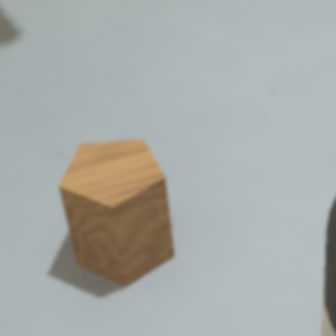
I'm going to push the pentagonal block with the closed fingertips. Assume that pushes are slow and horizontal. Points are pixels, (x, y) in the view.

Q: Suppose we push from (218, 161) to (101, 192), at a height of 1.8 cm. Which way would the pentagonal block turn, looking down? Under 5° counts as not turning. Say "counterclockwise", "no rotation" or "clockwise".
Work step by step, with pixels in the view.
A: In the view, it goes mostly left.
The center of mass is at (119, 211). Projected to the push's height, it's at (120, 216).
The push's line passes above the center of mass.
Pushing left, above the center of mass, turns it counterclockwise.
Answer: counterclockwise
